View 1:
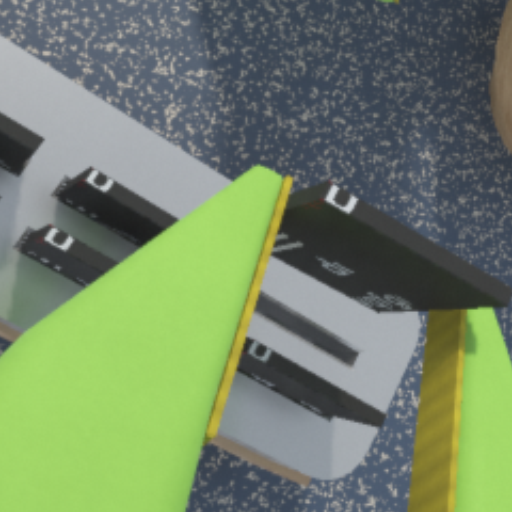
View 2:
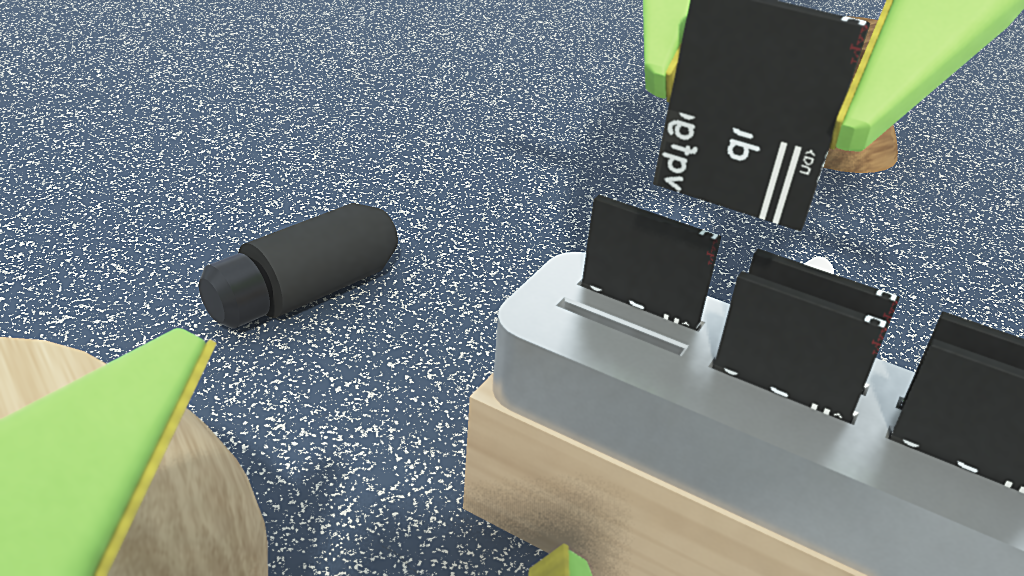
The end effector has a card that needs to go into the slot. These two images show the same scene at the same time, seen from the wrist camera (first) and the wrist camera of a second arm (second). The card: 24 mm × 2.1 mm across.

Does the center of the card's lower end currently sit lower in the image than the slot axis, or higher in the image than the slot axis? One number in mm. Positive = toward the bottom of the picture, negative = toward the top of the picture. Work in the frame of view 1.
-8.4
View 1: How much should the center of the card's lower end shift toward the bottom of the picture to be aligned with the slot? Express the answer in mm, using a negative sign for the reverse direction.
8.4
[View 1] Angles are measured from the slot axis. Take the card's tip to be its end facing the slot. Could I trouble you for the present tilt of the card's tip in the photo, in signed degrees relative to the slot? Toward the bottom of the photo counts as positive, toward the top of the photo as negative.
+2°
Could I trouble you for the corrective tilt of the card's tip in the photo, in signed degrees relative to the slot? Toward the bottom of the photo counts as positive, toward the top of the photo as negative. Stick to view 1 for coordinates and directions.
-2°
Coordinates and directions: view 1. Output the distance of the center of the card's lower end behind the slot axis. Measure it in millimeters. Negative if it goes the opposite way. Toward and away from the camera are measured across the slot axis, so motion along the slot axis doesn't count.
-11.6
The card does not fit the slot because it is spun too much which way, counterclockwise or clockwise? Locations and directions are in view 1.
counterclockwise
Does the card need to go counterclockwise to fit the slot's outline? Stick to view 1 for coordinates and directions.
No
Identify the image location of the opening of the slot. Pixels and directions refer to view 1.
[297, 325]
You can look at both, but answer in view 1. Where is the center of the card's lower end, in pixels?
[306, 265]
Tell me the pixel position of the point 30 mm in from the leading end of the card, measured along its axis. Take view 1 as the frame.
[413, 247]
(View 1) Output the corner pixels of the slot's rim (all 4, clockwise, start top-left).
[239, 281], [360, 352], [353, 367], [230, 296]
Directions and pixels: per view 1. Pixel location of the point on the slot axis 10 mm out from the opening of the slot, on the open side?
[321, 326]
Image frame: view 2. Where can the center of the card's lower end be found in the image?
[726, 205]
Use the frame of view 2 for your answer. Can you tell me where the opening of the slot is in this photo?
[620, 325]
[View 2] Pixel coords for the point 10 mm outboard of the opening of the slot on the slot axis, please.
[628, 280]
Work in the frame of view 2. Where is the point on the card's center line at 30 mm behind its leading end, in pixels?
[775, 17]
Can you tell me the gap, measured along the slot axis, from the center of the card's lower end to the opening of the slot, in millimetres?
31.4 mm
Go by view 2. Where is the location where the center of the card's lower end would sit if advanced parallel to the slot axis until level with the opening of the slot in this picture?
[689, 359]
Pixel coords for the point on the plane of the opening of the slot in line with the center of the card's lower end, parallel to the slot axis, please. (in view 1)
[230, 272]
